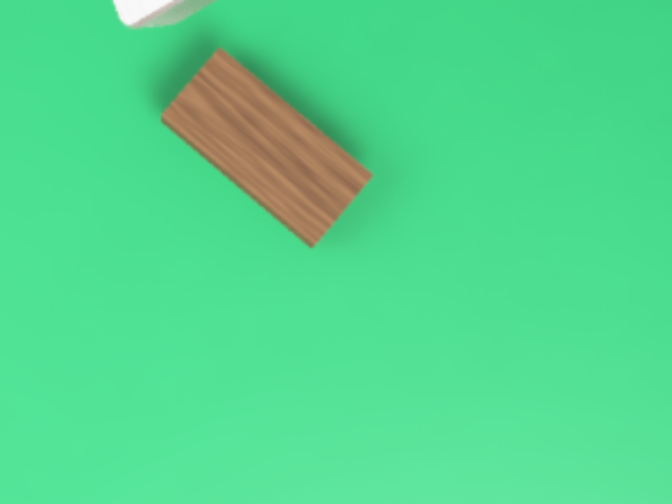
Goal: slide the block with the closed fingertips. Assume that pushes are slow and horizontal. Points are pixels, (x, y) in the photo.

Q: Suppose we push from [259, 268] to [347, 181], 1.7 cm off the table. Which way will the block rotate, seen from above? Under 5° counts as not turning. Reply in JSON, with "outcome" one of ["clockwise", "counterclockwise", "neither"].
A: {"outcome": "counterclockwise"}
